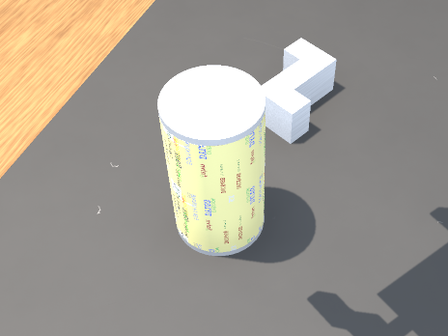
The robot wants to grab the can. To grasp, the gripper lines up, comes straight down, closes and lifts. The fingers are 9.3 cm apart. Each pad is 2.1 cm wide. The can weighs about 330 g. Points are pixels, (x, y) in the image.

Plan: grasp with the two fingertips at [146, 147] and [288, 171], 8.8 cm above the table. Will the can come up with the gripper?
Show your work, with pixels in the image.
Way in: clear.
The fingers overlap it by 3.4 cm from their tips.
Width at the pads: 6.3 cm
Once gripped, the pads press on it about 10° from head-on.
Weight: about 330 g
Center of mass: [216, 166], 1.7 cm horizontally from the middle of where it's gripped
The pads can hold that.
Answer: Yes
